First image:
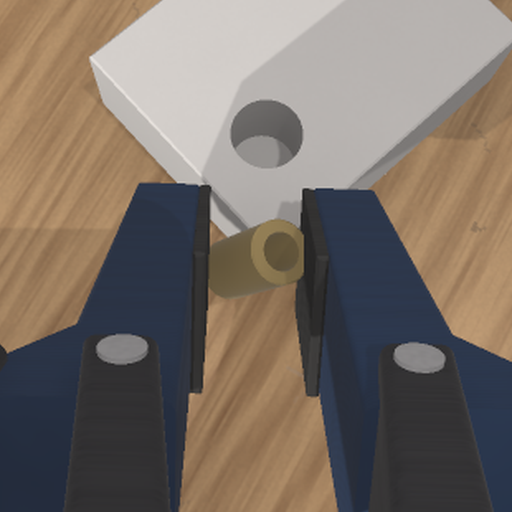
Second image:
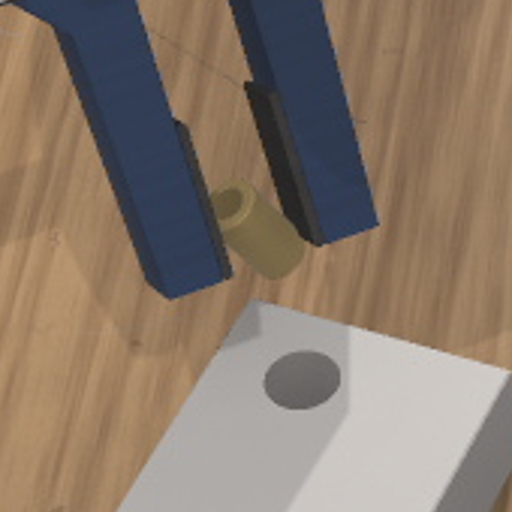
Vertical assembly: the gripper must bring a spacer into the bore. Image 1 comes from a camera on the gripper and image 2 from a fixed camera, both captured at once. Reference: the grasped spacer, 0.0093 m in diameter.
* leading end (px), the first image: (229, 269)
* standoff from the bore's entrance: 3.1 mm
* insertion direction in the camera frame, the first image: [-0.03, 0.26, 0.97]
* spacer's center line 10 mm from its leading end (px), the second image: (248, 223)
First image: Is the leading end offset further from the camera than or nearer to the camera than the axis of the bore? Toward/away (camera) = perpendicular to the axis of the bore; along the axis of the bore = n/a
nearer
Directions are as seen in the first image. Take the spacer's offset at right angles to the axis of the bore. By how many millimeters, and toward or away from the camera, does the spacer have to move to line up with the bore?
23.8 mm away from the camera.
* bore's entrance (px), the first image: (266, 133)
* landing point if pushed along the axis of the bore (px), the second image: (282, 267)
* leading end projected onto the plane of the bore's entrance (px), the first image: (229, 273)
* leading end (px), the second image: (280, 254)
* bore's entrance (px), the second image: (302, 380)
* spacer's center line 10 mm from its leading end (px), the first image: (260, 258)
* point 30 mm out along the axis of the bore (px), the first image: (278, 53)
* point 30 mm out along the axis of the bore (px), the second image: (282, 249)
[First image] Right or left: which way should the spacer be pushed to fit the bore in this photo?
It should be pushed to the right.
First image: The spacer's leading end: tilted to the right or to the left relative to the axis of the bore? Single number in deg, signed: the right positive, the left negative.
-25.6
